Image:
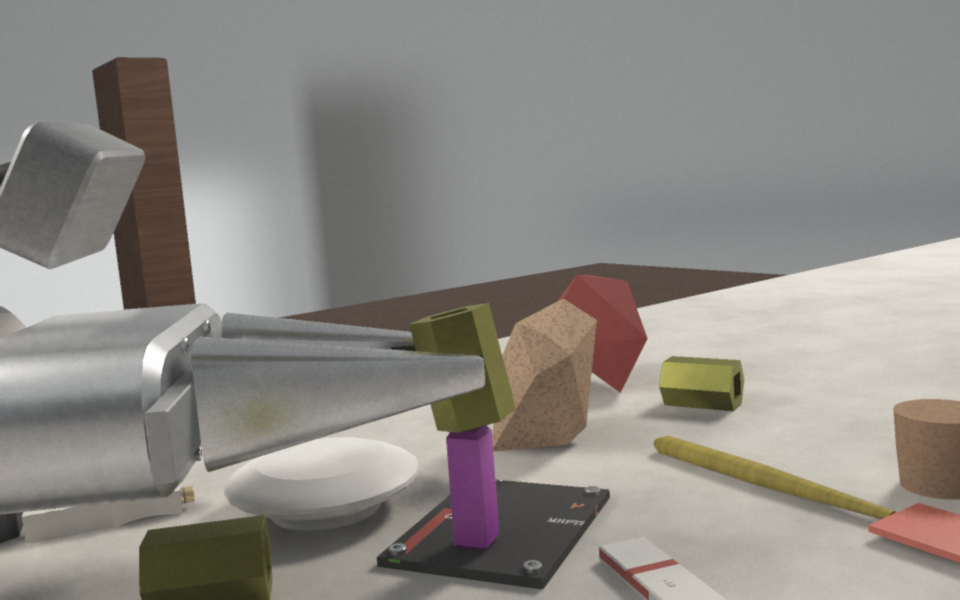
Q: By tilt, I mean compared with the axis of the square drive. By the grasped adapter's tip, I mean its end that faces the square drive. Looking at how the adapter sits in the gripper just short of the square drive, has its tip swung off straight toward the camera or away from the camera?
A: Its tip has swung 5° toward the camera.
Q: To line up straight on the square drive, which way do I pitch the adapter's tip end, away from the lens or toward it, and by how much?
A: Away from the lens, 5°
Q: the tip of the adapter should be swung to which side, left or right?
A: left
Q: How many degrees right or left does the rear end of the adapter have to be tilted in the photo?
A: 10° right.
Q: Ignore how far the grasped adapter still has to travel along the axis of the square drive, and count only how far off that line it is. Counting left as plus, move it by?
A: 3 mm
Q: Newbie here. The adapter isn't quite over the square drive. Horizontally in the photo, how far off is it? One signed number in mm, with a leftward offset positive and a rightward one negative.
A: -3 mm
